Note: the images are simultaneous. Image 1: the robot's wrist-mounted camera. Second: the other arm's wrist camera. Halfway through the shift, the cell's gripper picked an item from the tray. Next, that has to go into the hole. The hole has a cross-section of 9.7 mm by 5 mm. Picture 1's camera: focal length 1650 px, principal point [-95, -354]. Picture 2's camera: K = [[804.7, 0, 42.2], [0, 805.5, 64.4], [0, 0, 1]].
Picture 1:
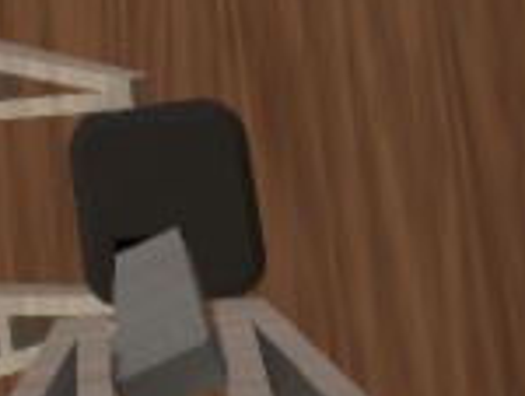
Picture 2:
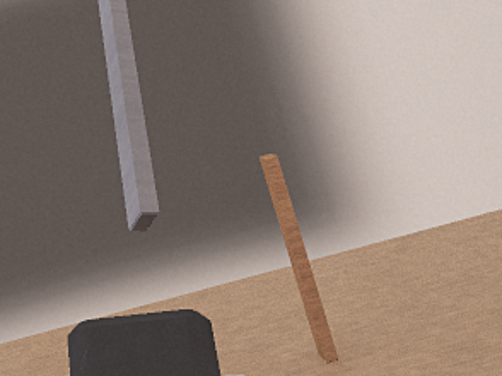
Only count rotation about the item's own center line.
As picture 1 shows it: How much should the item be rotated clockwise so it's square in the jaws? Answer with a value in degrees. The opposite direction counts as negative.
18
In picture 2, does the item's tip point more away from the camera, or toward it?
toward
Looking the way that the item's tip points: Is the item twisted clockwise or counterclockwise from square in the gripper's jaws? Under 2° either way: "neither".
counterclockwise
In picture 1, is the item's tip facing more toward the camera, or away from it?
away
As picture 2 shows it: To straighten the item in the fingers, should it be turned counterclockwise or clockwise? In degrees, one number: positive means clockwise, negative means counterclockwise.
-18
